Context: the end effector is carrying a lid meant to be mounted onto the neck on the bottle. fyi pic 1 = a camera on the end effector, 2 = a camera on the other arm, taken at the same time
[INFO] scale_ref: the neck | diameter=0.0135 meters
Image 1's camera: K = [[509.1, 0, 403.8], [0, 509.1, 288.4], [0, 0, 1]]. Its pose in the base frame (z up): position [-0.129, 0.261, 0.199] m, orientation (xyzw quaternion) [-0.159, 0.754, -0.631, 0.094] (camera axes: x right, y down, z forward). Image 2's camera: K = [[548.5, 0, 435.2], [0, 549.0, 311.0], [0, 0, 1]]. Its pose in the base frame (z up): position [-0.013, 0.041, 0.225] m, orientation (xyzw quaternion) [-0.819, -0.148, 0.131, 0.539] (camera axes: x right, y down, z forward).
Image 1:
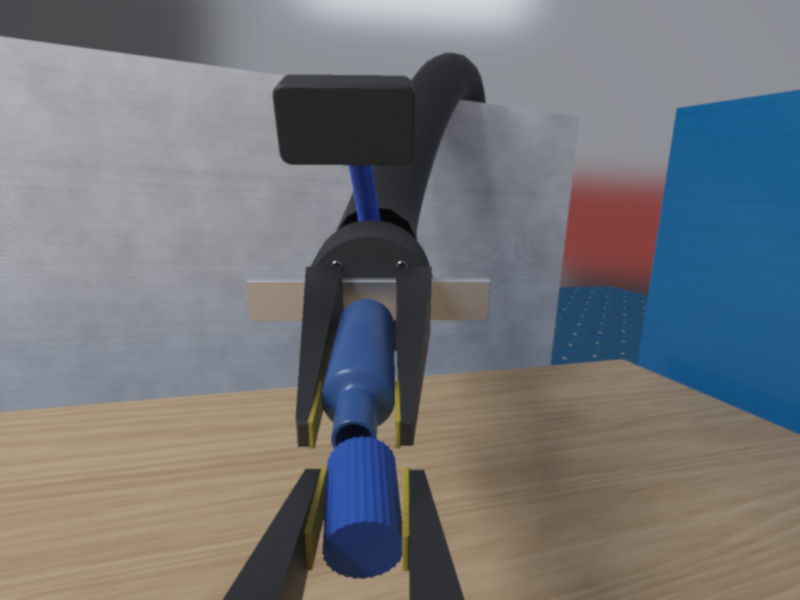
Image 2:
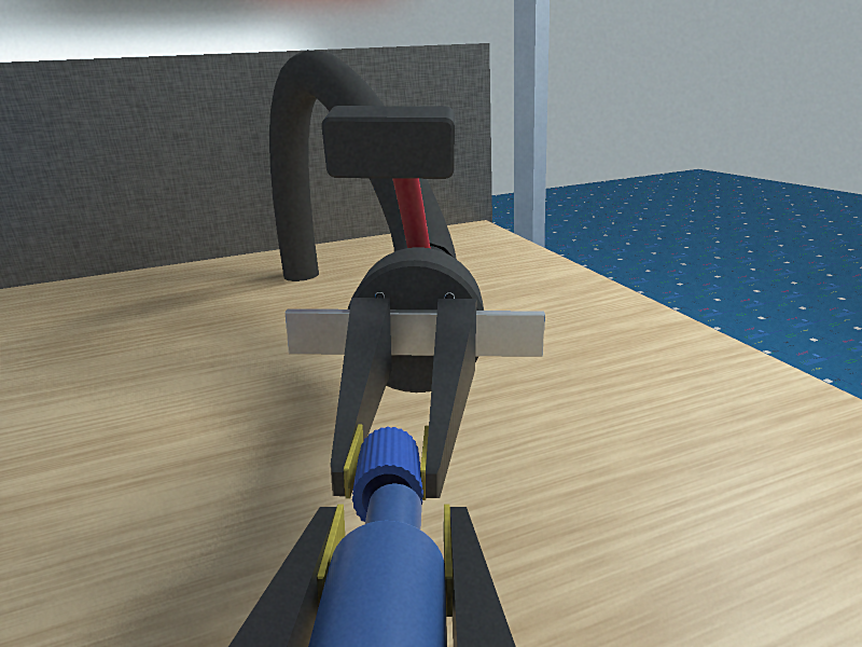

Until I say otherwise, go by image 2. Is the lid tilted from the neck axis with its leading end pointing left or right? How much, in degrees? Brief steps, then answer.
Leading end at (387, 498)
20 mm back along its center line: (388, 465)
If it were straight, that would be at (393, 459)
The difference has a component of 3.6 px left
At about 3.29 px/mm, that's 3.6 / 3.29 = 1.1 mm
Its back end leans asin(1.1 / 20) = 3° that way, so its leading end points right
So: Right, 3°

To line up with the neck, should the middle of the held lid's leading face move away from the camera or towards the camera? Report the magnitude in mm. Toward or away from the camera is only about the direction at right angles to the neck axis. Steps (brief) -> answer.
Image 2: leading end at (387, 498), neck at (395, 506)
Image 1: leading end at (361, 463), neck at (353, 440)
Let g be the gap along the axis, d the offset away from image 2's camera, and s the offset to the right in image 2
s ≈ -2.2 mm
In image 2 it looks 1.9 mm out along the axis: 0.57 g - 0.82 d - 0.01 s = 1.9
In image 1 it looks 6.1 mm out along the axis: 0.57 g + 0.79 d + 0.2 s = 6.1
Solving: g = 7.5 mm, d = 2.9 mm
So: Towards, 2.9 mm

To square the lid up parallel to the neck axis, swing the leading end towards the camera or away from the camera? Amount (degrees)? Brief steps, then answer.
Leading end at (387, 498)
20 mm back along its center line: (388, 465)
If it were straight, that would be at (393, 459)
The difference has a component of 6.8 px away from the camera
At about 2.93 px/mm, that's 6.8 / 2.93 = 2.3 mm
Its back end leans asin(2.3 / 20) = 7° that way, so its leading end points towards the camera
So: Away, 7°

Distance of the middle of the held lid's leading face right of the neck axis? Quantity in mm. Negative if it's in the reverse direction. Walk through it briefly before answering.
Leading end at (387, 498), neck at (395, 506)
Gap along the axis ≈ 7.4 mm
Pushed straight on, it lands at (385, 515)
Its miss has a component of 8.8 px left
Scale that way ≈ 3.92 px/mm
Offset = 8.8 / 3.92 = 2.2 mm
So: -2.2
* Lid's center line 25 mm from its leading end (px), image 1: (363, 540)
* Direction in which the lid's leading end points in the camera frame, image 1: [-0.10, -0.41, 0.91]
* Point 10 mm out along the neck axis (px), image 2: (397, 484)
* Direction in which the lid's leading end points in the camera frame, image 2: [0.07, 0.16, -0.98]
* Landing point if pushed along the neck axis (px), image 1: (362, 447)
